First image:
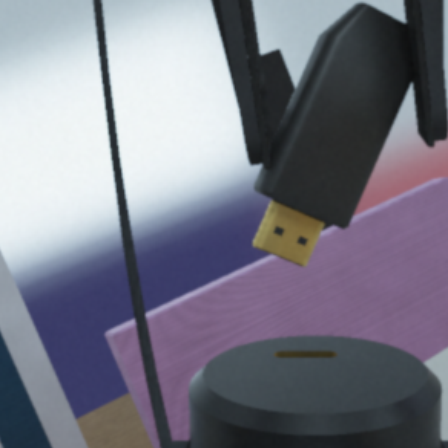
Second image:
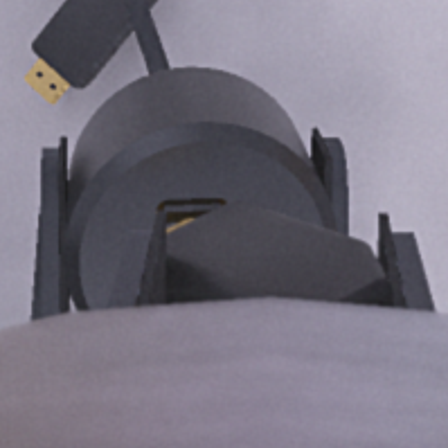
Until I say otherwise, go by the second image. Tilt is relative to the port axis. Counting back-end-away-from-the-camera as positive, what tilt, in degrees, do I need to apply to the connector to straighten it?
6 degrees
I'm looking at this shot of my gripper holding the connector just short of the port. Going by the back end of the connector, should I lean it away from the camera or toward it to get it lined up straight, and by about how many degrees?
Away from the camera, 6°
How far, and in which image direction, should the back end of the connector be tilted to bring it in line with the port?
25° to the left
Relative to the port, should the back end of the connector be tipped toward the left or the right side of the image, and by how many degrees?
Toward the left side, 25 degrees
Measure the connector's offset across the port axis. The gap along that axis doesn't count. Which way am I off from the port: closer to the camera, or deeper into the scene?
Closer to the camera.
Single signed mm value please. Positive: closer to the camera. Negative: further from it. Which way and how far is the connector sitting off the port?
2.5
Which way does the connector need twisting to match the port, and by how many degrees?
Clockwise, 15°
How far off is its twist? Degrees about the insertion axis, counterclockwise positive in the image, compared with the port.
+15
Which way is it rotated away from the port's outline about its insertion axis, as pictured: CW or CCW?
CCW
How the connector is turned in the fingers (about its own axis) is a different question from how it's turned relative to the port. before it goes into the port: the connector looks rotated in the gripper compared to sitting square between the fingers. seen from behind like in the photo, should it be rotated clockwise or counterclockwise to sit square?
clockwise
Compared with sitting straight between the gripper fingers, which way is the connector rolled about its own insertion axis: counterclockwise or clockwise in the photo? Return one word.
counterclockwise
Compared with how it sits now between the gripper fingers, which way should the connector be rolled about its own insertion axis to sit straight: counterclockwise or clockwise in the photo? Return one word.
clockwise
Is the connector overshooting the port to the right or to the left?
left
